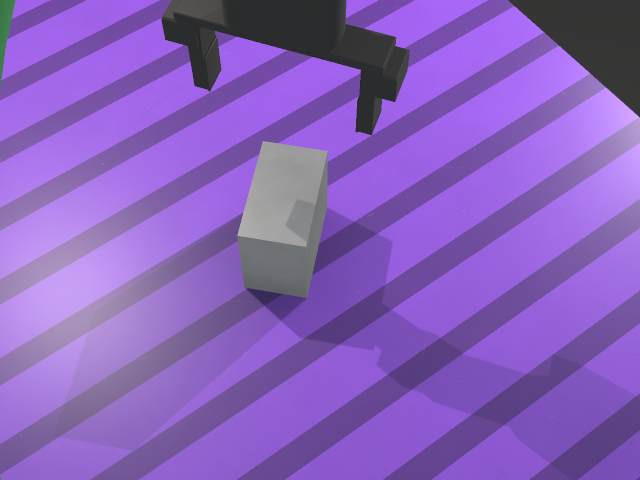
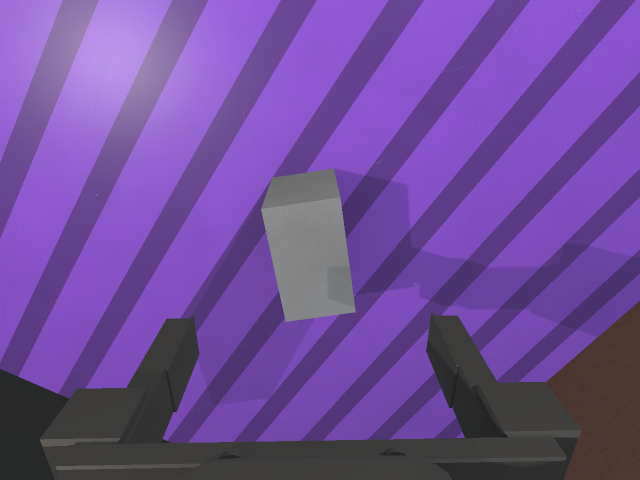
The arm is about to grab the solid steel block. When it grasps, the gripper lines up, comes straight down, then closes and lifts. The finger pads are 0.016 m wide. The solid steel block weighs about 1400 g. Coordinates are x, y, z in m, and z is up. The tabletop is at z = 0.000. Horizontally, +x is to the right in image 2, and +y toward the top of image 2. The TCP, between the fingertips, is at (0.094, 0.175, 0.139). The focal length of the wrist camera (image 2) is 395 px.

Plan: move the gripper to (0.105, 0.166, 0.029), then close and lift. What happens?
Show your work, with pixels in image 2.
Open fingertips: (264, 237) and (396, 236)
Their height above the table: 0.029 m
Way in: clear.
The fingers overlap it by 0.035 m from their tips.
Width at the pads: 0.041 m
Once gripped, the pads press on it head-on.
Weight: about 1400 g
Center of mass: (311, 240), 0.001 m horizontally from the middle of where it's gripped
The pads can hold that.
Answer: It's held firmly, and lifts cleanly.
